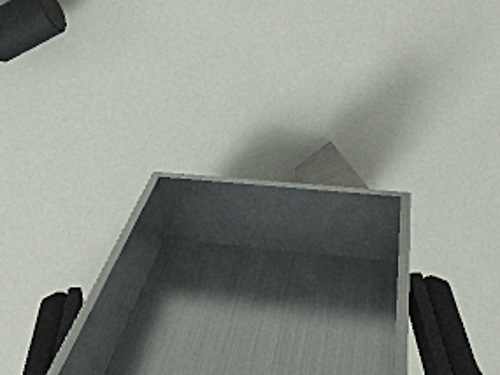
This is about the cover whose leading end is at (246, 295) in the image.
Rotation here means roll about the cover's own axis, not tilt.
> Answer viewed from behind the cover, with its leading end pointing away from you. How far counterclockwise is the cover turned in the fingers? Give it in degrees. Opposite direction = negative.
12.8
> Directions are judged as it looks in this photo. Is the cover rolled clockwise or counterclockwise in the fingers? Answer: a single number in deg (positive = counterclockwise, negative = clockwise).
-12.8
